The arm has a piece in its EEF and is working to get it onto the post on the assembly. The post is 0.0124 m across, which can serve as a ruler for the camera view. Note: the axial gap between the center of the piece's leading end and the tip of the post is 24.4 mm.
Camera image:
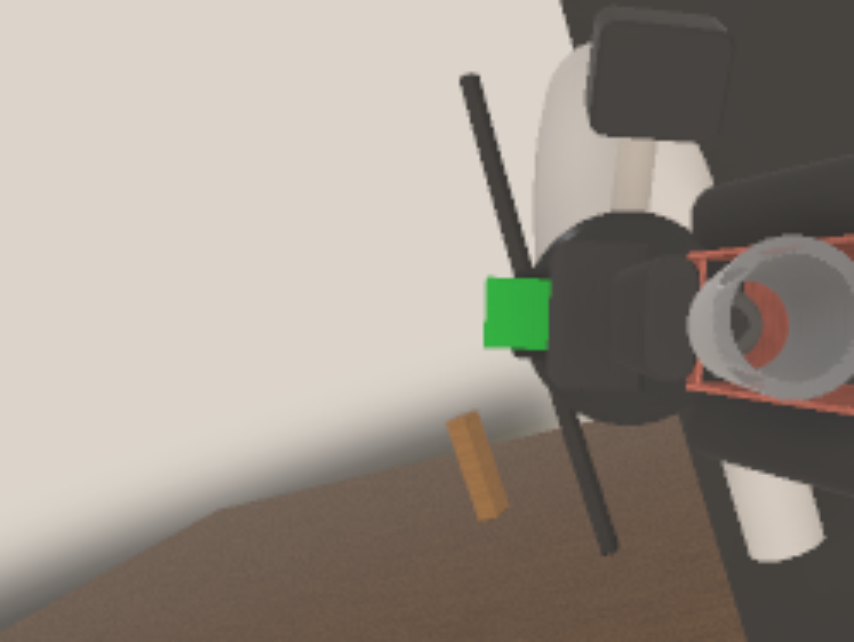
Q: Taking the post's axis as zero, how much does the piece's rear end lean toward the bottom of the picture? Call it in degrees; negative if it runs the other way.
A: -1

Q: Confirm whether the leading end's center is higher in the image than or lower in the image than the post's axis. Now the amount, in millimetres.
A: 0 mm
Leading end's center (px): [744, 325]
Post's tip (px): [730, 324]
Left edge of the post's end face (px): [701, 324]
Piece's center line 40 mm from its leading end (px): [789, 318]
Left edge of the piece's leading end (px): [687, 325]
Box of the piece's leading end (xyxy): [687, 268, 800, 382]
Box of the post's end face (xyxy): [702, 296, 759, 353]
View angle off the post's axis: 5 degrees
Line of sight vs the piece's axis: 7 degrees
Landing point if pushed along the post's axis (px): [730, 324]
